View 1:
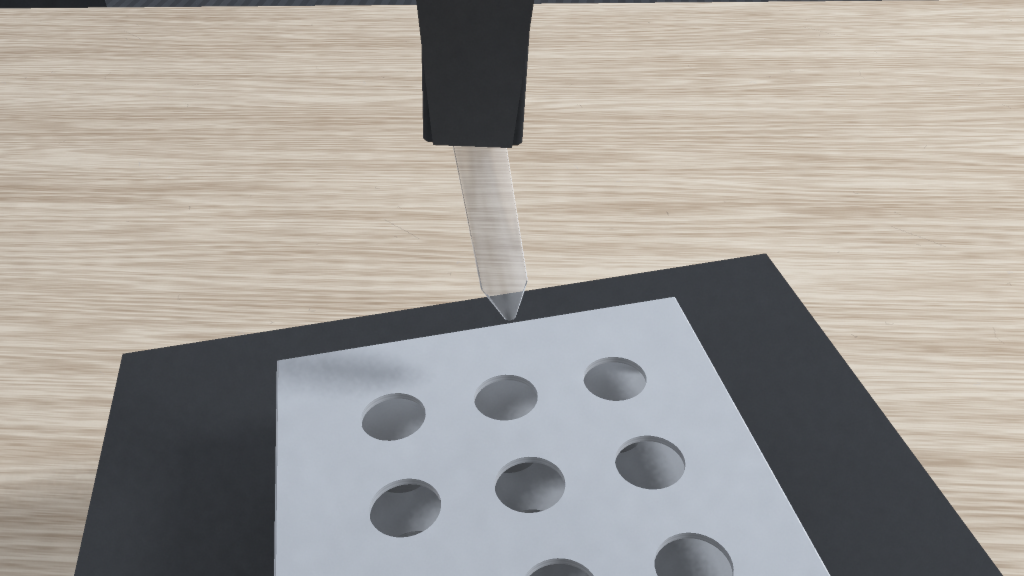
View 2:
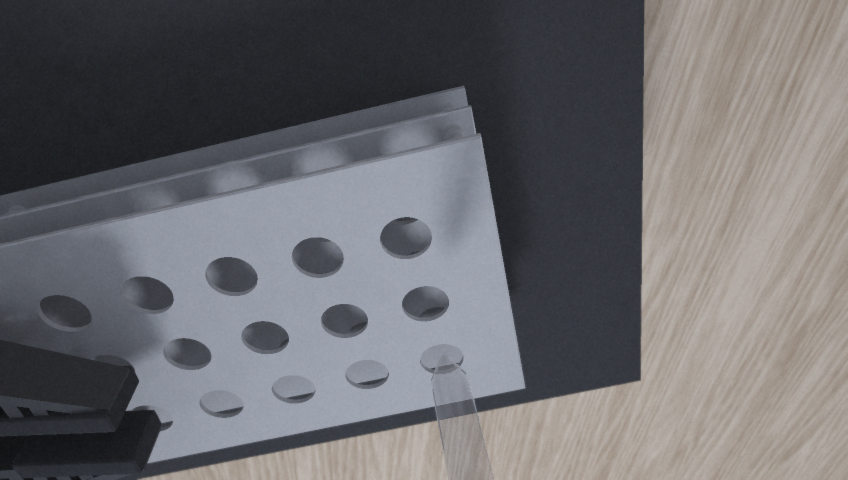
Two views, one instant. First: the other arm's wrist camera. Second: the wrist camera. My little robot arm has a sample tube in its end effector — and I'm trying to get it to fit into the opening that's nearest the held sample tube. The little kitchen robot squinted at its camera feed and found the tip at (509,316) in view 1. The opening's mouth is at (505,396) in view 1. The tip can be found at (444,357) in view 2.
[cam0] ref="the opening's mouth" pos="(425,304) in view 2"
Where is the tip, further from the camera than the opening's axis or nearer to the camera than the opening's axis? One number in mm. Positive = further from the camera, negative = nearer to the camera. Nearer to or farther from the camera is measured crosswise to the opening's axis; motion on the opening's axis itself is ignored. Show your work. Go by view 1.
View 1: tip at (509,316), opening at (505,396)
View 2: tip at (444,357), opening at (425,304)
Let g be the gap along the axis, d the offset away from view 1's camera, and s the offset to the right in view 1
s ≈ 1.7 mm
In view 1 it looks 14.7 mm out along the axis: 0.71 g + 0.71 d = 14.7
In view 2 it looks 3.1 mm across the axis (right is positive): 1.0 d - 0.02 s = 3.1
Solving: g = 17.6 mm, d = 3.1 mm
=> 3.1
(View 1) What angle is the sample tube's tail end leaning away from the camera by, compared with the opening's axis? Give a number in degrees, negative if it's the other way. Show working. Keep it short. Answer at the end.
If it were straight, the sample tube would be seen about 50° from end-on
It's seen about 53° from end-on
Its tail end leans 53 - 50 = 3° further from the camera, so its tip points nearer to the camera
=> 3
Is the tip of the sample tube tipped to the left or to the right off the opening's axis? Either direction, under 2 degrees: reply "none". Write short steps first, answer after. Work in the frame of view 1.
Tip at (509,316)
30 mm back along its center line: (484,173)
If it were straight, that would be at (502,176)
The difference has a component of 17.7 px to the left
At about 6.06 px/mm, that's 17.7 / 6.06 = 2.9 mm
Its tail end leans asin(2.9 / 30) = 6° that way, so its tip points to the right
=> Right
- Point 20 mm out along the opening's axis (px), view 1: (500,318)
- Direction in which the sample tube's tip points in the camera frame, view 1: [0.14, 0.81, 0.57]
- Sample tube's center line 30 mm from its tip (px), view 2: (467,461)
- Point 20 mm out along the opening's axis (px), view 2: (431,362)
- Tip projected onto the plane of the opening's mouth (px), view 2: (437,307)
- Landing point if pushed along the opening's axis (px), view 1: (513,385)
